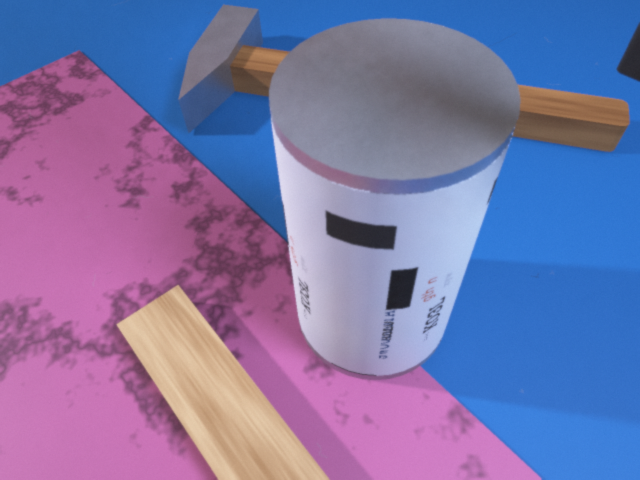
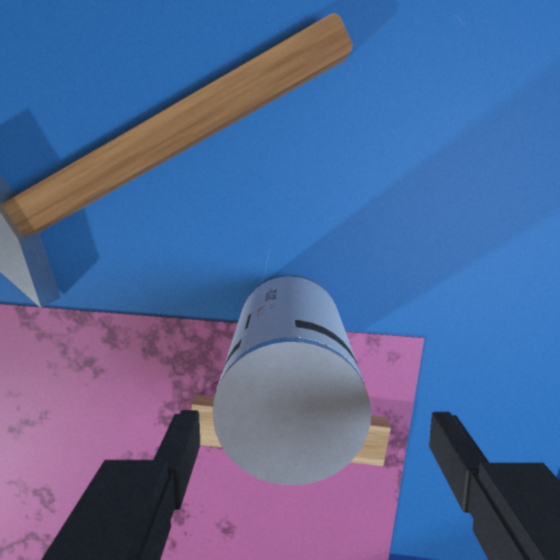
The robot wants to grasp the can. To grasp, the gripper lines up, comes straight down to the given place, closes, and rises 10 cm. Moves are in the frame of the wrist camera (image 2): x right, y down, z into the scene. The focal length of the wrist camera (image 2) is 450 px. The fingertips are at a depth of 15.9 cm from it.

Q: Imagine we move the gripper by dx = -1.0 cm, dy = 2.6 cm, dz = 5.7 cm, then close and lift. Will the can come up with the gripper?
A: No
